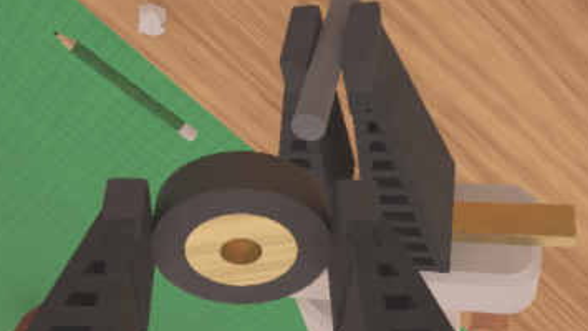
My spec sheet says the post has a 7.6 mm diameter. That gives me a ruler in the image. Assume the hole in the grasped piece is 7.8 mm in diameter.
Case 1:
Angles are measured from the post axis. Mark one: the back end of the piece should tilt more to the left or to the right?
left
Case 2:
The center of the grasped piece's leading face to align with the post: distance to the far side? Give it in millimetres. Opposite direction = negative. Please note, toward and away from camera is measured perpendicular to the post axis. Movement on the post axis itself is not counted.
0.7
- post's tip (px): (308, 127)
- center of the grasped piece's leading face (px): (241, 211)
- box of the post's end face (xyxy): [291, 113, 325, 140]
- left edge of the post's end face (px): (291, 122)
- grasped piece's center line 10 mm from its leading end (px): (241, 251)
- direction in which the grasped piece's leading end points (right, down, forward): [0.02, -0.73, 0.68]
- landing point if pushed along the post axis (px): (274, 114)
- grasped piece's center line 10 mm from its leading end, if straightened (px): (227, 250)
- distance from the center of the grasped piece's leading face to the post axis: 7.8 mm
